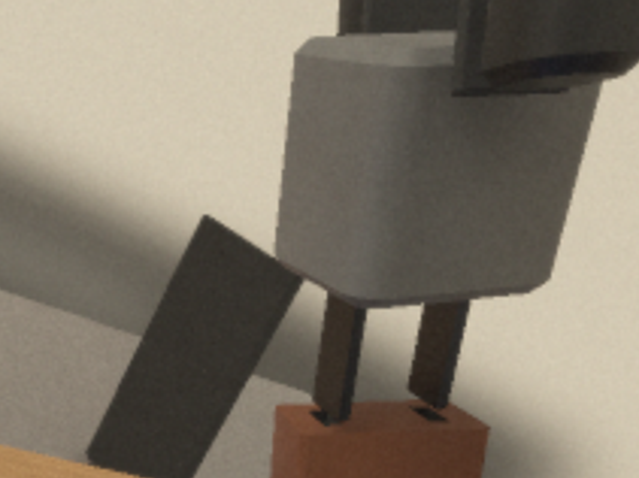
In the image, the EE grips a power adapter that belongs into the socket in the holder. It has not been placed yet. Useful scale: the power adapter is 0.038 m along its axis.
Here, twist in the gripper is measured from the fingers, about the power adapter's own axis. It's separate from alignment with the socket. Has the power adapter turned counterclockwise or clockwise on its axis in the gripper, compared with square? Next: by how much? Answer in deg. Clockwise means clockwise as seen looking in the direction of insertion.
13 deg counterclockwise

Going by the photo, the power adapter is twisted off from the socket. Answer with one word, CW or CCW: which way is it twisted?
CCW

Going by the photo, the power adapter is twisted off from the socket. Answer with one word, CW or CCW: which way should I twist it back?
CW

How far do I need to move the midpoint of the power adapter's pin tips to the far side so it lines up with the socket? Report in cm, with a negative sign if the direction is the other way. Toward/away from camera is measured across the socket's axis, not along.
0.28

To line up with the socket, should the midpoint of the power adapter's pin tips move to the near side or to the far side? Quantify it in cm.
0.28 cm to the far side

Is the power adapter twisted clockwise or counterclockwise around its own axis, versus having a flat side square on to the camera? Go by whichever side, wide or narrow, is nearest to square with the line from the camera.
counterclockwise

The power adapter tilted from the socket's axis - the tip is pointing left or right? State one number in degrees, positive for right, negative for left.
-3

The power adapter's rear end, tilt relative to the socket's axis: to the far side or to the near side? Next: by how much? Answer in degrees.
8 deg to the near side

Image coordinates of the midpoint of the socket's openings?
(377, 416)

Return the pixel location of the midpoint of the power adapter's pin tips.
(378, 406)

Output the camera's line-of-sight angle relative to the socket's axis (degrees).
76

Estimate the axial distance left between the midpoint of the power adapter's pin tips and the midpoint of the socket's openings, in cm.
0.18

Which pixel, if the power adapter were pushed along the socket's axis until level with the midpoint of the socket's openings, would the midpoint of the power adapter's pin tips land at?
(376, 422)

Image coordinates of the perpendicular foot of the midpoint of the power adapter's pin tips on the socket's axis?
(378, 401)
